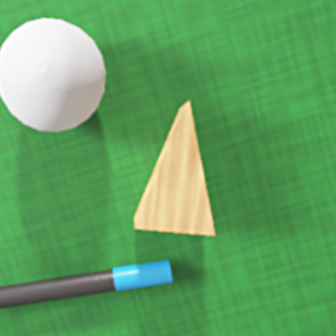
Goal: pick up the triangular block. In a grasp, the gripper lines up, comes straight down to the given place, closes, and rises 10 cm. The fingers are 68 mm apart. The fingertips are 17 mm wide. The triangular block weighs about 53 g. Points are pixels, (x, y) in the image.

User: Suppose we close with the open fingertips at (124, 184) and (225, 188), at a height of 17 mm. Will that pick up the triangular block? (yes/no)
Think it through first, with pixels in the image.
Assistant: Way in: clear.
The fingers overlap it by 27 mm from their tips.
Width at the pads: 38 mm
Once gripped, the pads press on it about 15° from head-on.
Weight: about 53 g
Center of mass: (175, 186), 0 mm horizontally from the middle of where it's gripped
The pads can hold that.
Answer: yes
